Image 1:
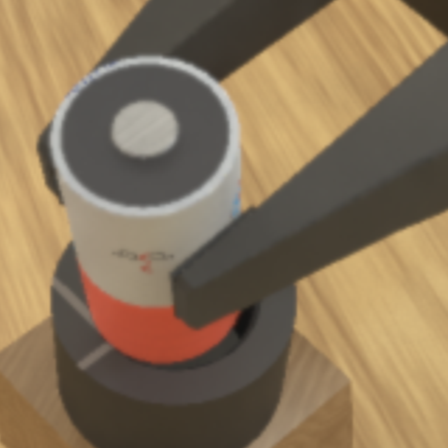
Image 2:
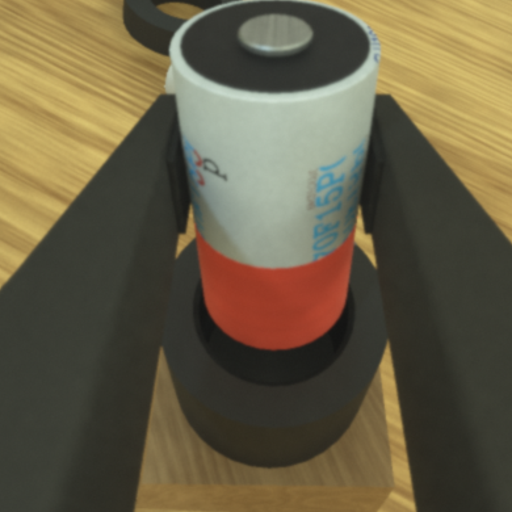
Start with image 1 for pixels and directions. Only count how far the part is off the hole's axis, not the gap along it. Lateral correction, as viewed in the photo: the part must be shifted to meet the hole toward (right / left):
Right
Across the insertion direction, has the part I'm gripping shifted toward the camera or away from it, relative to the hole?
It has shifted toward the camera.
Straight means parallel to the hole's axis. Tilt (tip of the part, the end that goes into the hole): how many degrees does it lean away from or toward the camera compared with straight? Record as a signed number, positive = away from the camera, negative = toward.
7°
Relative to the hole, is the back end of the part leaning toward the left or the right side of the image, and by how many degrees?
Toward the left side, 4 degrees
